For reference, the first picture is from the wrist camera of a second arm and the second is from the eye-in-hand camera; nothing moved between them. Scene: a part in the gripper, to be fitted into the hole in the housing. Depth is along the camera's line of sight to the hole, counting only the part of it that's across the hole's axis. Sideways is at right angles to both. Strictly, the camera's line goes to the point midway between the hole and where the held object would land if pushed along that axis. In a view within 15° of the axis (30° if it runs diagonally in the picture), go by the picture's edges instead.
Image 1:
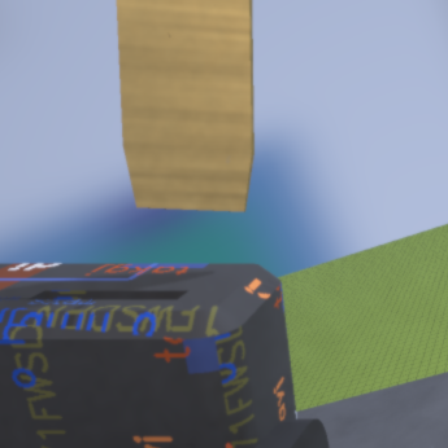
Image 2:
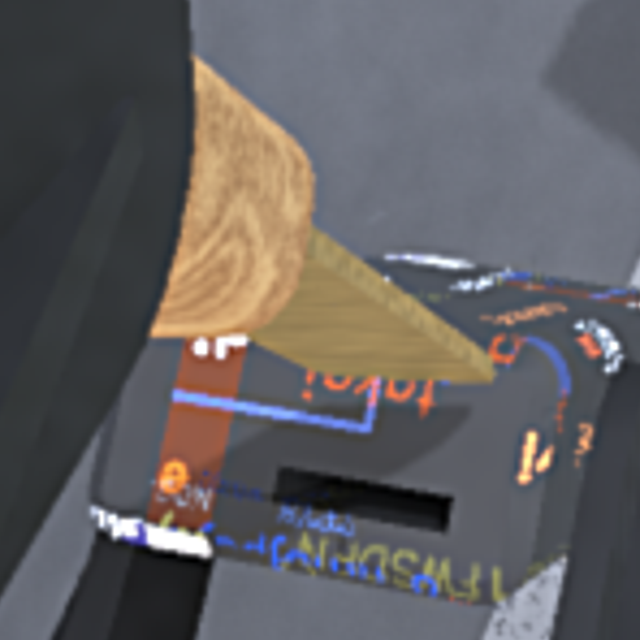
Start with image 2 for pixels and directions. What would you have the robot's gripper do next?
Tilt the part's rear end 10° toward the bottom of the picture and 8° further from the camera, pivoting on its leading end. Turn it 7° clockwise, as seen from its rear end. Shift the part 0.9 cm toward the bottom of the picture and 1.1 cm further from the camera. Then slide it straight in.
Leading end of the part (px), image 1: (191, 209)
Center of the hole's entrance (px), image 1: (109, 295)
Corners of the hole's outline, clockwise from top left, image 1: (26, 299), (45, 290), (189, 290), (177, 299)
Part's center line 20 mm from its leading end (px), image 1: (187, 55)
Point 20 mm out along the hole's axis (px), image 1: (71, 123)
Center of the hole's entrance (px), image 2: (362, 499)
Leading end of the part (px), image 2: (421, 375)
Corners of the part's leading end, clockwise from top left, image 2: (349, 367), (494, 372), (493, 383), (348, 378)
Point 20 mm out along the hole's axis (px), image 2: (286, 533)
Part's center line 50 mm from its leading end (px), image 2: (272, 286)
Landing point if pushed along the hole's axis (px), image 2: (445, 368)
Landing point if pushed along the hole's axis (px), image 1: (200, 265)

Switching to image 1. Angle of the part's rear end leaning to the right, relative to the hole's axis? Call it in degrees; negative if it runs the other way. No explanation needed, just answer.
8

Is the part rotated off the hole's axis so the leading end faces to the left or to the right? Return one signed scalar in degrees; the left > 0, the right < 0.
8
